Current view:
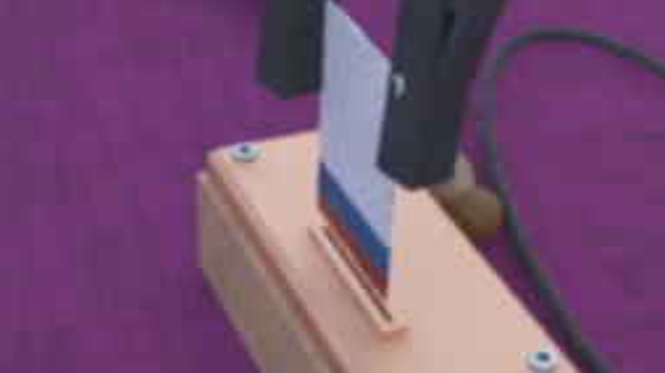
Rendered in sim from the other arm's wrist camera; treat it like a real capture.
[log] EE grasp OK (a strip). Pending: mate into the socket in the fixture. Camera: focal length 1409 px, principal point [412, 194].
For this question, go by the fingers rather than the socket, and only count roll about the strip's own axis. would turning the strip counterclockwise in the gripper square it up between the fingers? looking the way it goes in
yes

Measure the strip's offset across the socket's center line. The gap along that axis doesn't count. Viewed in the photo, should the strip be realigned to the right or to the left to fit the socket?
Right

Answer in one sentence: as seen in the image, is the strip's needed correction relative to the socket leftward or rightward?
Its needed correction is rightward.

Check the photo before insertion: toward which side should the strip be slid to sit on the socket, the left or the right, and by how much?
The right, 1.2 mm
